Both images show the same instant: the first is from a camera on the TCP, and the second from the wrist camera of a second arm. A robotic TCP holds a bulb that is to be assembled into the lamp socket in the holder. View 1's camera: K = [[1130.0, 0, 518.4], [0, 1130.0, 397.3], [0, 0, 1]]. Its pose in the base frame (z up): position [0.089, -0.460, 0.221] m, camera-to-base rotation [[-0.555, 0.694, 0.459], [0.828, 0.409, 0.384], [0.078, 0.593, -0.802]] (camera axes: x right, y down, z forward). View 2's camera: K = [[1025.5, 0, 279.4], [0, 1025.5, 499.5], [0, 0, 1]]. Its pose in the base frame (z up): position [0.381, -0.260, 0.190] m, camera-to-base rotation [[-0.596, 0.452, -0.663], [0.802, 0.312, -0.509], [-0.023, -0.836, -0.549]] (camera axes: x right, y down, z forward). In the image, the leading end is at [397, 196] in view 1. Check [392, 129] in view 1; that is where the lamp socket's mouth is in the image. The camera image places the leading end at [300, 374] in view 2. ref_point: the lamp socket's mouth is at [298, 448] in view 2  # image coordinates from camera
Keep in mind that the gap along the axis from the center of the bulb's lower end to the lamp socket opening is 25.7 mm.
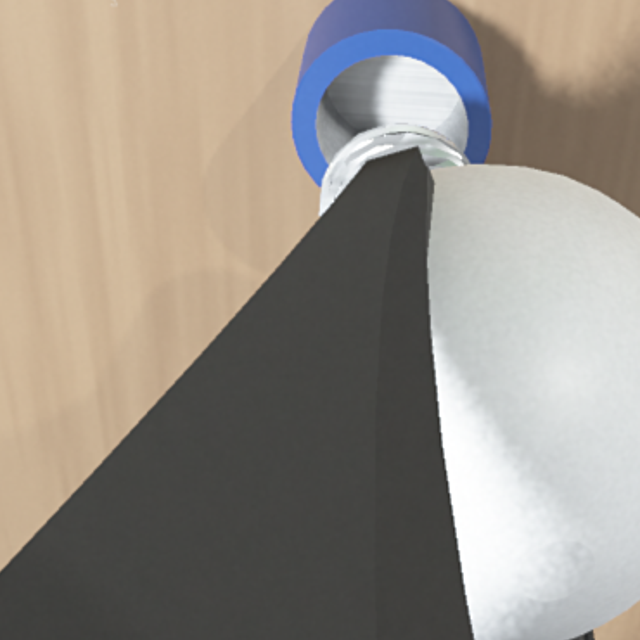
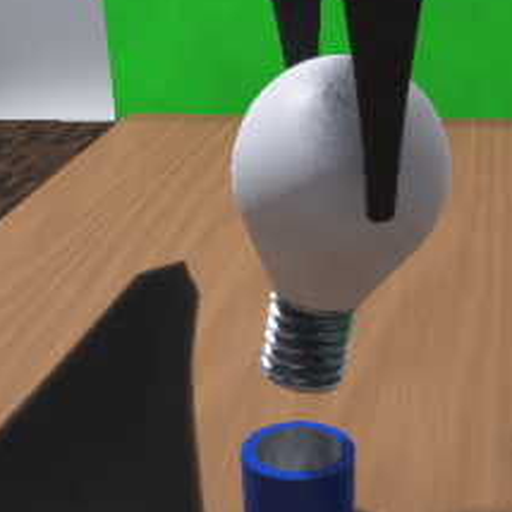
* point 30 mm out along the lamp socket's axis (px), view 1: [390, 206]
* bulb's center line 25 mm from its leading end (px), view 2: [316, 295]
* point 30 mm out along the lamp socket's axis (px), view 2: [296, 360]
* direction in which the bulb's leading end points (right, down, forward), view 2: [-0.17, 0.82, 0.54]
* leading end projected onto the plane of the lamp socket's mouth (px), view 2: [301, 449]
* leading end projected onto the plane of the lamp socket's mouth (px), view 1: [398, 131]
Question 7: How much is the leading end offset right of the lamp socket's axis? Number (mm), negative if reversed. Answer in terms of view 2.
1.1
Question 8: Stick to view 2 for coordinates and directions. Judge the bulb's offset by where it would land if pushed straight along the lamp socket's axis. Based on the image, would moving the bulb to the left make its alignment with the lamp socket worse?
No
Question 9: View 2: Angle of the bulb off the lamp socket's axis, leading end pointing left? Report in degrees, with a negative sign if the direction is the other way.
11
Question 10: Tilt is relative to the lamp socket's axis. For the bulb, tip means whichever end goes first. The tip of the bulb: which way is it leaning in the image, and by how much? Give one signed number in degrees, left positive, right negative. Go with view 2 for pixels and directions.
11°
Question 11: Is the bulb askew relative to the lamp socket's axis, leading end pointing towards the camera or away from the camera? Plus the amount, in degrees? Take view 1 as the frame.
1° away
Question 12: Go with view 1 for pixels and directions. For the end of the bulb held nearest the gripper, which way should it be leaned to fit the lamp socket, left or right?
left
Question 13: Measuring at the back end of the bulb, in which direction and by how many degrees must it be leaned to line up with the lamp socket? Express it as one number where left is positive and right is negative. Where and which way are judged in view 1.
+11°
